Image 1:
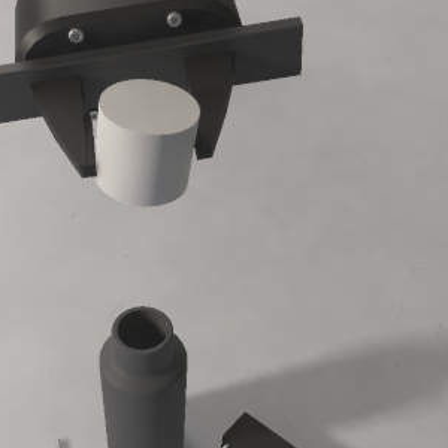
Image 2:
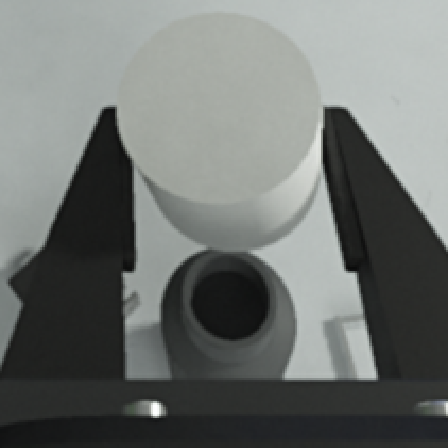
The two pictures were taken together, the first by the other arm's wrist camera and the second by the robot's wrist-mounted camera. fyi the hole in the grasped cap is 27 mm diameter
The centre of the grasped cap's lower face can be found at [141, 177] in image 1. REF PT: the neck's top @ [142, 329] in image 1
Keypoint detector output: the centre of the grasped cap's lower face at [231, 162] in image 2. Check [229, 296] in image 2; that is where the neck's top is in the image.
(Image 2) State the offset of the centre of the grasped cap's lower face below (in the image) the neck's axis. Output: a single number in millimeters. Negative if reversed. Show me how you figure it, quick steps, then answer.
Leading end at [231, 162], neck at [229, 296]
Gap along the axis ≈ 84.1 mm
Pushed straight on, it lands at [224, 291]
Its miss has a component of 5.6 px up in the image
Scale that way ≈ 4.04 px/mm
Offset = 5.6 / 4.04 = 1.4 mm
Final answer: -1.4
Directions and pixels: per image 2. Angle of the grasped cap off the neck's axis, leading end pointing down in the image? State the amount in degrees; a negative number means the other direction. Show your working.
Leading end at [231, 162]
20 mm back along its center line: [220, 119]
If it were straight, that would be at [234, 111]
The difference has a component of 6.5 px down in the image
At about 5.72 px/mm, that's 6.5 / 5.72 = 1.1 mm
Its back end leans asin(1.1 / 20) = 3° that way, so its leading end points up in the image
Final answer: -3
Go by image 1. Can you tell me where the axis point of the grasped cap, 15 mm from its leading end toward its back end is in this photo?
[145, 139]
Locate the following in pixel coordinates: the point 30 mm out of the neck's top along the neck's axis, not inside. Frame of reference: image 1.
[140, 281]
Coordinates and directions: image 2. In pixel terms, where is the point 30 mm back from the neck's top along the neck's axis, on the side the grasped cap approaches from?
[231, 261]
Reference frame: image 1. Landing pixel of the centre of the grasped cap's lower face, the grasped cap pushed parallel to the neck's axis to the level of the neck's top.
[145, 331]
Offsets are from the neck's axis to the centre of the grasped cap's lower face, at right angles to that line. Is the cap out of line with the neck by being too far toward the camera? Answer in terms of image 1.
Yes
